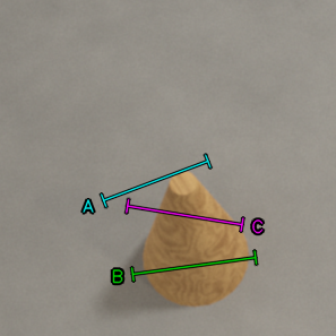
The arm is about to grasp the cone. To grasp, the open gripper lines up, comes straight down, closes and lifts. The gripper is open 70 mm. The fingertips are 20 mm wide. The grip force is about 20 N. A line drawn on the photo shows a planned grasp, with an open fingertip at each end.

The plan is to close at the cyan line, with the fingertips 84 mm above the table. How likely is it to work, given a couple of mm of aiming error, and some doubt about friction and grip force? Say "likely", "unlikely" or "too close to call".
unlikely
